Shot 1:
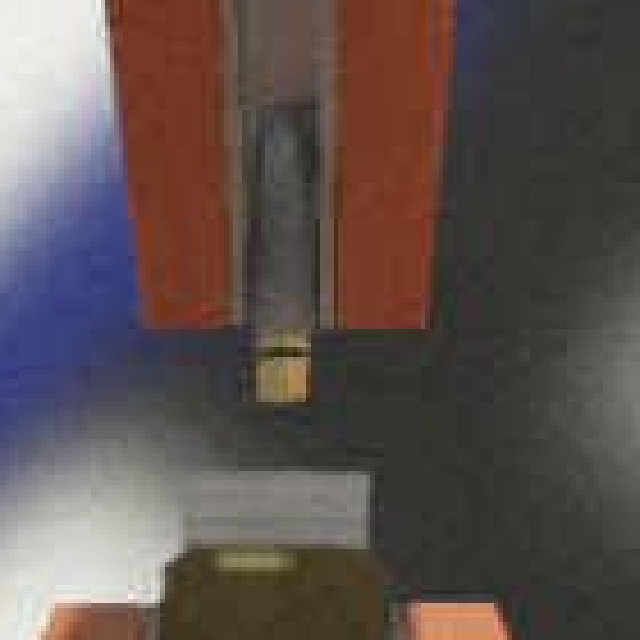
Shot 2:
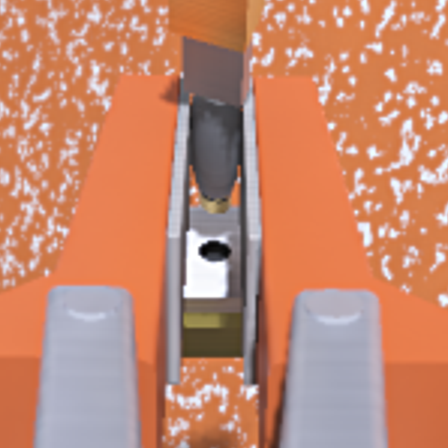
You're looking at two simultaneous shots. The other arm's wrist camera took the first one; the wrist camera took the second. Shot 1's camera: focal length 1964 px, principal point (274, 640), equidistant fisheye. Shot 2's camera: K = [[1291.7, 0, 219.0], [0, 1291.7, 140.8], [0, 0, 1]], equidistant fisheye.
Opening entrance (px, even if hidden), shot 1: (279, 482)
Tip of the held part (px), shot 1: (282, 397)
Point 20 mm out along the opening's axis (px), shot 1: (283, 245)
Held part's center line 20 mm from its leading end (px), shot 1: (287, 176)
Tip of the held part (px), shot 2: (214, 203)
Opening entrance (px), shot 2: (214, 251)
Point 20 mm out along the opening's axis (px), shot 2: (214, 189)
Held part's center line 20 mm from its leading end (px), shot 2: (216, 119)
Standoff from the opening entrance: 7.7 mm
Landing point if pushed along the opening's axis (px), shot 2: (214, 226)
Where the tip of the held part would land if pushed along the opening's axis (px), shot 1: (280, 487)
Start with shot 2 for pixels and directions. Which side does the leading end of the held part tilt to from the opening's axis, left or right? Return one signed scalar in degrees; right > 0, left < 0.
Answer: -0.3
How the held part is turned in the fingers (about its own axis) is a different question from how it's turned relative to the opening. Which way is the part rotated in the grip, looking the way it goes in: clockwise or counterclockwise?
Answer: clockwise
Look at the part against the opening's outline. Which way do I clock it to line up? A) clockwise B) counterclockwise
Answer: B
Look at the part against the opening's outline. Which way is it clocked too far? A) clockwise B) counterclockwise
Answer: A
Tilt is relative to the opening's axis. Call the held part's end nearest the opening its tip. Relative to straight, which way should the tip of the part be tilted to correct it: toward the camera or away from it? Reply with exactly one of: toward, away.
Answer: away
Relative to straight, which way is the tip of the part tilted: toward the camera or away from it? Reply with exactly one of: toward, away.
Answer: toward
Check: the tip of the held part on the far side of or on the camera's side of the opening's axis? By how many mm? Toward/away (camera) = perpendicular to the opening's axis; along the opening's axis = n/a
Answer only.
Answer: 3.6 mm to the far side
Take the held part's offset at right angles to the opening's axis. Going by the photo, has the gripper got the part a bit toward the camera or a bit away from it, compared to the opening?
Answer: A bit away from the camera, 3.6 mm.
